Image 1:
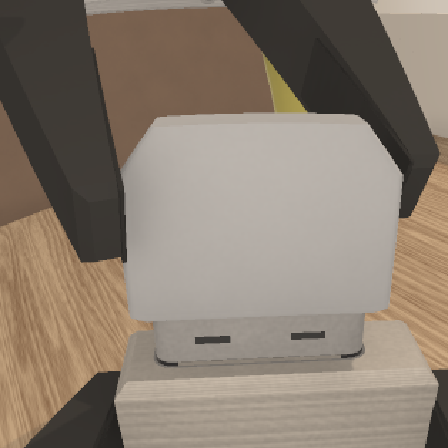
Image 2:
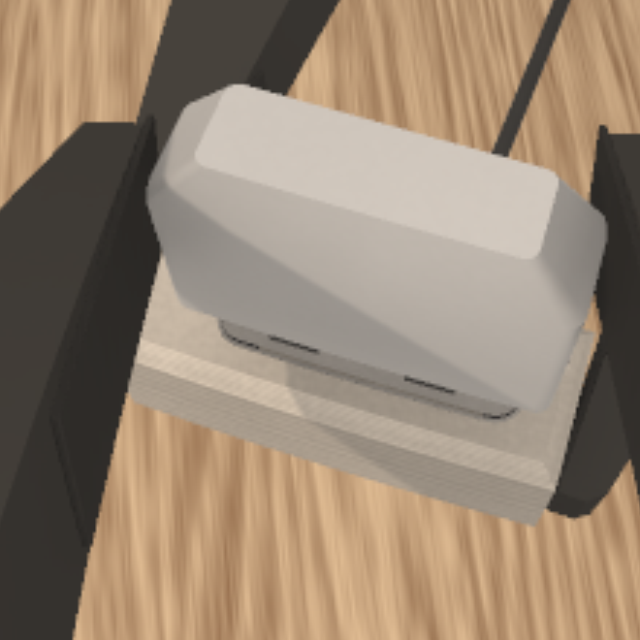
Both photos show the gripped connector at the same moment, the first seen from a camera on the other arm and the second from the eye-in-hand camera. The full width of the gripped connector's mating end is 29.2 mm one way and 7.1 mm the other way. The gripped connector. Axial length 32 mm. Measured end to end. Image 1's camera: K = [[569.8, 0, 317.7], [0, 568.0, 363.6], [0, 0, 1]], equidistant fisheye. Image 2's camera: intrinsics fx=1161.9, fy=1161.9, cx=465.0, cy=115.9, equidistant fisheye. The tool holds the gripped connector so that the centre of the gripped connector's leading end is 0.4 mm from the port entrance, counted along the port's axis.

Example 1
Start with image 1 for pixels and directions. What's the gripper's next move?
It's lined up and straight, so guide it straight in.
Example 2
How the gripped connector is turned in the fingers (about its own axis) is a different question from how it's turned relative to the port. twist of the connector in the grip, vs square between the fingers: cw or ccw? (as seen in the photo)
cw
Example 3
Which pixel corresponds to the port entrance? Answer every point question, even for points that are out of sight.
[259, 347]
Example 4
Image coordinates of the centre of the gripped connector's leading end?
[259, 345]
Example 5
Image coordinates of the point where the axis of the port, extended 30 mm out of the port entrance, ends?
[258, 137]
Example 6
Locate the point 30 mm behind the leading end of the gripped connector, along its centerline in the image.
[258, 134]
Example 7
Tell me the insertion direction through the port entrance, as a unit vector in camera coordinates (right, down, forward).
[-0.04, 0.83, 0.56]
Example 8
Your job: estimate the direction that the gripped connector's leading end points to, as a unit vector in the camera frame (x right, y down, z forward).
[-0.04, 0.83, 0.56]
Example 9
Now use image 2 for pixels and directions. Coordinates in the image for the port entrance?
[373, 346]
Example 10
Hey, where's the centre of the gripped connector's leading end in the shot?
[372, 345]
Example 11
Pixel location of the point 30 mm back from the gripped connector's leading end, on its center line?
[375, 182]
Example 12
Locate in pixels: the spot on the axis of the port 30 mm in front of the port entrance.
[375, 185]
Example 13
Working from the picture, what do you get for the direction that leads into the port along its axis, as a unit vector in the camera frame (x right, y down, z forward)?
[-0.08, 0.56, 0.83]
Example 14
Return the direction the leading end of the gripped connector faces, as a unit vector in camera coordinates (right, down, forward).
[-0.08, 0.56, 0.83]
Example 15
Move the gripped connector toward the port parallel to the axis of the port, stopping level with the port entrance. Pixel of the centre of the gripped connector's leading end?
[372, 346]
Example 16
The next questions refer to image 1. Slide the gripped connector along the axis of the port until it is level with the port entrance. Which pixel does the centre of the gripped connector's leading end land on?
[259, 347]
